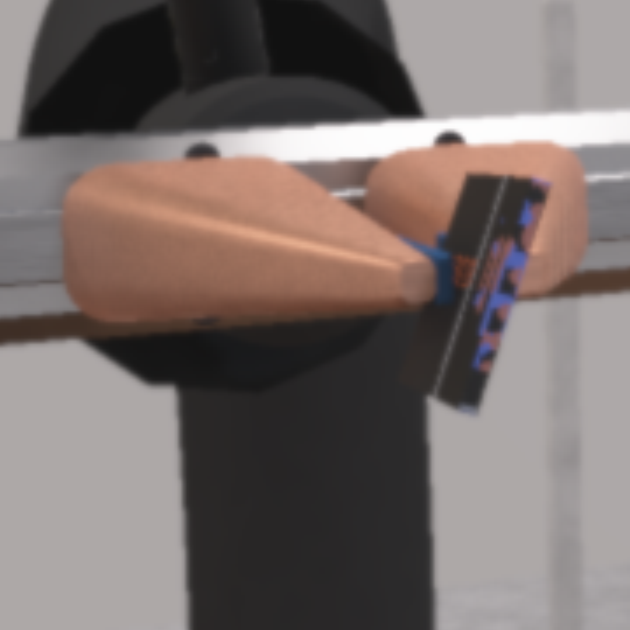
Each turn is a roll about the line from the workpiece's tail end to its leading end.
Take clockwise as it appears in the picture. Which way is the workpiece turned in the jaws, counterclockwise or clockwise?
Clockwise
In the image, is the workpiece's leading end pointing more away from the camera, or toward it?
Toward
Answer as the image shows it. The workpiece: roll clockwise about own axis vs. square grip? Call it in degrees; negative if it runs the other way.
20
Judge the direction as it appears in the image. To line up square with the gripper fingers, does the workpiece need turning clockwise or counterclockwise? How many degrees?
Counterclockwise, 20°
